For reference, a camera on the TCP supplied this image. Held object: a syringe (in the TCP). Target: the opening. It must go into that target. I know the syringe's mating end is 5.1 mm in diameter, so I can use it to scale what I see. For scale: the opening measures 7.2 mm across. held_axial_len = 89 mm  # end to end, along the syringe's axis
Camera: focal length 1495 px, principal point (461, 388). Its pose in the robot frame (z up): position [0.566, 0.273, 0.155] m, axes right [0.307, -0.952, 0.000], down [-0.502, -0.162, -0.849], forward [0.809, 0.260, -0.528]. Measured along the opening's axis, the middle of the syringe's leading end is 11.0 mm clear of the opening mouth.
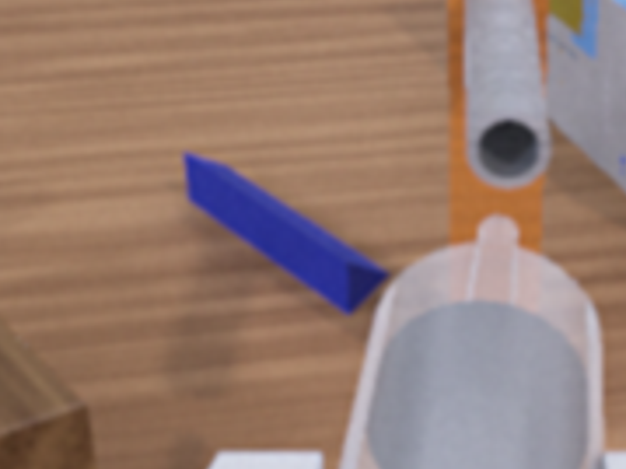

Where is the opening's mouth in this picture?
(508, 149)

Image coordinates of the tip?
(498, 232)

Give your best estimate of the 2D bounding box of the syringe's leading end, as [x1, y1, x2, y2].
[479, 215, 516, 249]

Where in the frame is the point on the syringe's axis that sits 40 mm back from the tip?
(476, 436)

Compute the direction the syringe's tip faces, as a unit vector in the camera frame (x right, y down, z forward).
[0.07, -0.53, 0.84]

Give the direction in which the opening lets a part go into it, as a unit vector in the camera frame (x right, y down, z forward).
[0.00, -0.53, 0.85]

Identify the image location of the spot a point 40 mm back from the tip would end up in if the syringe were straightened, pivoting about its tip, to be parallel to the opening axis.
(507, 434)

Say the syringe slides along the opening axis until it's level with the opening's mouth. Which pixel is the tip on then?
(496, 191)

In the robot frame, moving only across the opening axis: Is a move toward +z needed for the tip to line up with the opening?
Yes

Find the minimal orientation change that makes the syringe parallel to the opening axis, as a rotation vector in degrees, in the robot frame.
[0, 0, 4]

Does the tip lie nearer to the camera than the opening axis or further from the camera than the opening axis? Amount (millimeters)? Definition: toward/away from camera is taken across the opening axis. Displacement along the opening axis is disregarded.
Further, 5.1 mm

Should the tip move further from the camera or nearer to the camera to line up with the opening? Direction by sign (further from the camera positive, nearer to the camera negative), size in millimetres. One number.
-5.1

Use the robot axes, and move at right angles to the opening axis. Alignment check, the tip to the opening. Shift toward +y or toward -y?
-y

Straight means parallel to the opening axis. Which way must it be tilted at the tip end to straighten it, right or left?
left

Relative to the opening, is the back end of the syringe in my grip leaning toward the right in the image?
No

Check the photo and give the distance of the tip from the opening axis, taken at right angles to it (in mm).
5.4 mm
